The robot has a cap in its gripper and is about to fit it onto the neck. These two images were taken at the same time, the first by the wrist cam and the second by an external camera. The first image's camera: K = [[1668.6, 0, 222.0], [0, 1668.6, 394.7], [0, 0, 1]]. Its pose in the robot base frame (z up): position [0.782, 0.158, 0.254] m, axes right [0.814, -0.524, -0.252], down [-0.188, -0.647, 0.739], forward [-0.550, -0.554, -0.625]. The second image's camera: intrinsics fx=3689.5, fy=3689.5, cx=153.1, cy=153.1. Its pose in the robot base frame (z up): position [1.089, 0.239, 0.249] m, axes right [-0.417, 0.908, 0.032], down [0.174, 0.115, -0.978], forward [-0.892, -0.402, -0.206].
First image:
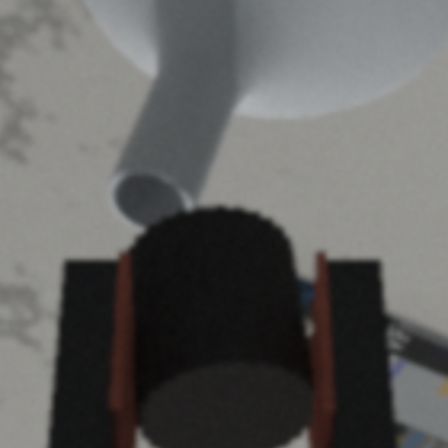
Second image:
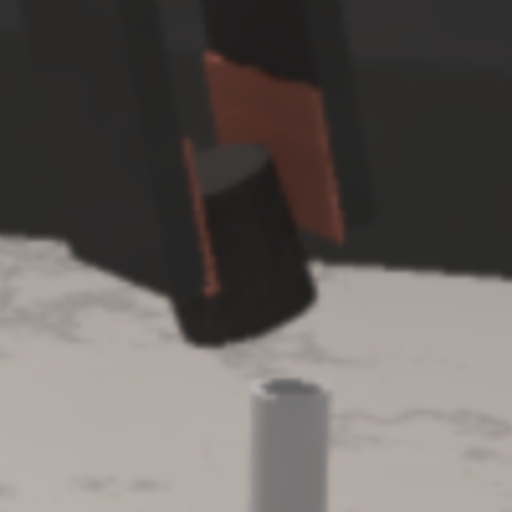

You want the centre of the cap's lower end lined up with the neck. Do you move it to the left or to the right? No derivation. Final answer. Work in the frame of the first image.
Left

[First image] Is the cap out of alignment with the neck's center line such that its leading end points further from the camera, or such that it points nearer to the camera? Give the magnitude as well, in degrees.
0 degrees

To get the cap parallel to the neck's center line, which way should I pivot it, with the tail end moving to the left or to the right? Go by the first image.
Left

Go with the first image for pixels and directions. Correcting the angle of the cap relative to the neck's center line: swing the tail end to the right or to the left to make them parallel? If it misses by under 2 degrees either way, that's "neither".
Left

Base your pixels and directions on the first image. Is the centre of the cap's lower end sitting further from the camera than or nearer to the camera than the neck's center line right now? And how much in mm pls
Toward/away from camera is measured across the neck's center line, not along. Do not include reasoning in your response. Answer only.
7 mm nearer

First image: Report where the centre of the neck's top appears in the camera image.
[149, 202]

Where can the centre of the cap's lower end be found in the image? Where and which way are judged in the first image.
[208, 261]

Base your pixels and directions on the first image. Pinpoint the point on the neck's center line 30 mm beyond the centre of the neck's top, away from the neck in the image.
[64, 407]

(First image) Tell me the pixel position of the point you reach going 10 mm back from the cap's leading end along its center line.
[218, 340]

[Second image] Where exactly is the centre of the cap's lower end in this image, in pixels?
[250, 314]

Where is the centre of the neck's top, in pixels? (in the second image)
[291, 388]

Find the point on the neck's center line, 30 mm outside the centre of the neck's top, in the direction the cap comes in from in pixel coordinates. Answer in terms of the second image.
[301, 150]

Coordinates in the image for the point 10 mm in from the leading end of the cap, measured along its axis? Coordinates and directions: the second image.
[224, 240]

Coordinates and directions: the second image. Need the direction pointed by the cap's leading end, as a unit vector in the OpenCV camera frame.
[0.32, 0.90, 0.29]

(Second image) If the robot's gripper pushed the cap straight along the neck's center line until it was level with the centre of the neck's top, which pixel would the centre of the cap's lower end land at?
[246, 406]

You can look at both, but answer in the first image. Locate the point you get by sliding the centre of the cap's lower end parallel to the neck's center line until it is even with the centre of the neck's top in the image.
[236, 187]

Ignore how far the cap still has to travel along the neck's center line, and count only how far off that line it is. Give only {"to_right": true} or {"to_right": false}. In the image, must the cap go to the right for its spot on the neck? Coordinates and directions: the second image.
{"to_right": true}
